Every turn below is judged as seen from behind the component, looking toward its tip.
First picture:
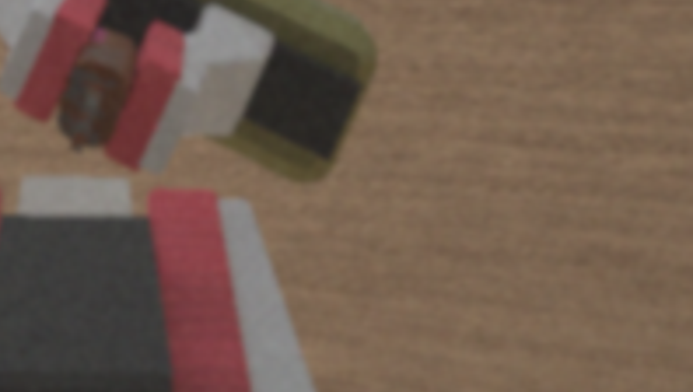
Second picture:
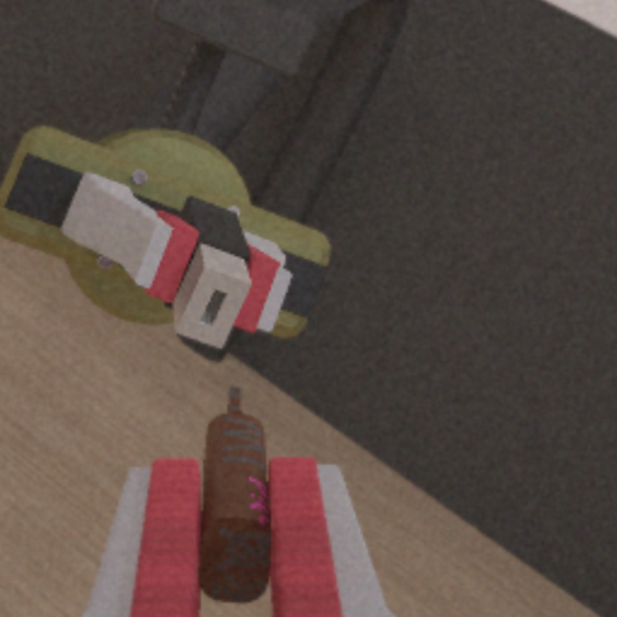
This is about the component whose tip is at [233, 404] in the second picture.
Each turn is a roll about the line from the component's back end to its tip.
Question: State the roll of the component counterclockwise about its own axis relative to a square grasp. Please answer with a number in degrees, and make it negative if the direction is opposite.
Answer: -5.8
